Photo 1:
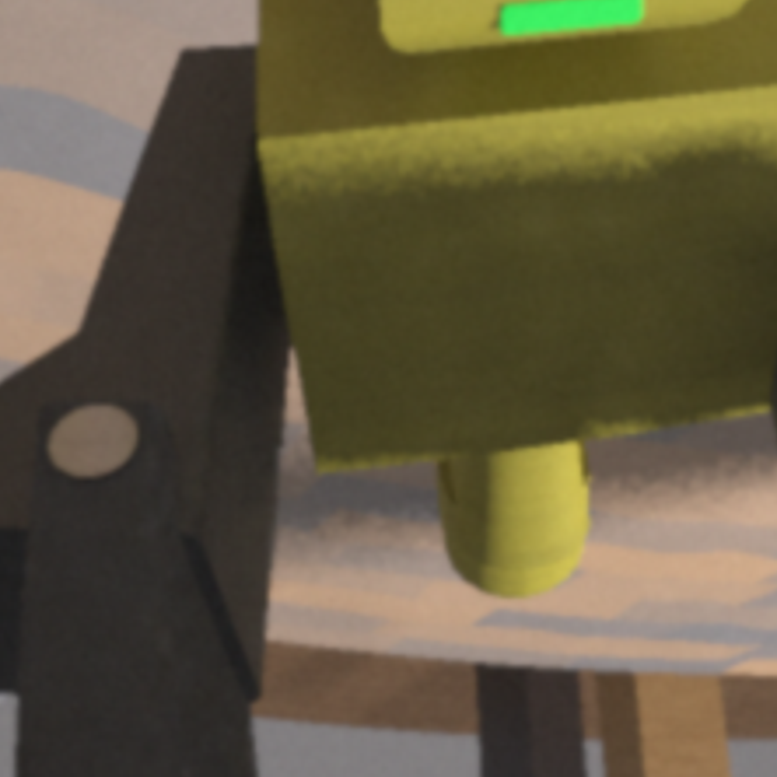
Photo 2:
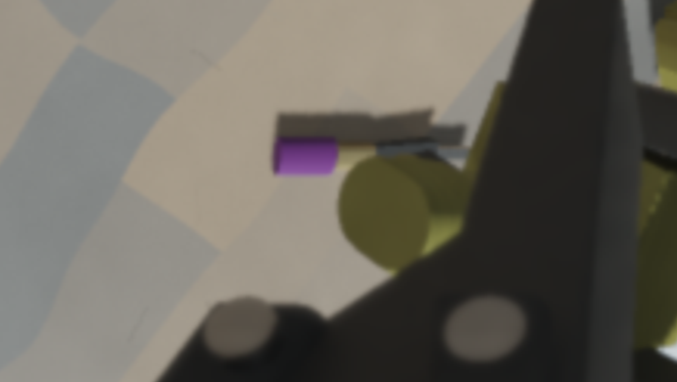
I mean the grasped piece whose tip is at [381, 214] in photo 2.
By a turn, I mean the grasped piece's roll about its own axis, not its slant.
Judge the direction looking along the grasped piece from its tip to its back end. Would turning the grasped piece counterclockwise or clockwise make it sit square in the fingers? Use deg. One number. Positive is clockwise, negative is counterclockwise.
-6

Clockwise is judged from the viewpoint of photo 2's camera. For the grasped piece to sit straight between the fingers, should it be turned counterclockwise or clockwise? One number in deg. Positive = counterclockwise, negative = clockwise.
6
